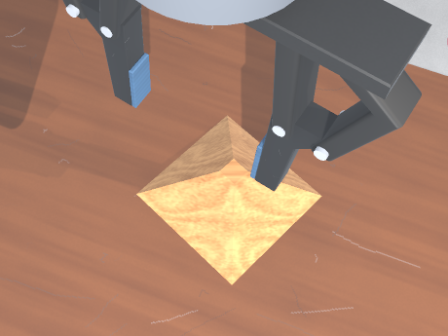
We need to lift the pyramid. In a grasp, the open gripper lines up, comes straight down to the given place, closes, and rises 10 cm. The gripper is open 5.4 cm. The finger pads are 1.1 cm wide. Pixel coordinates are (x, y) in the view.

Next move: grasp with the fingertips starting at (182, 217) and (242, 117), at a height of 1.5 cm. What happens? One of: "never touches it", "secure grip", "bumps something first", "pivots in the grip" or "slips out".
slips out
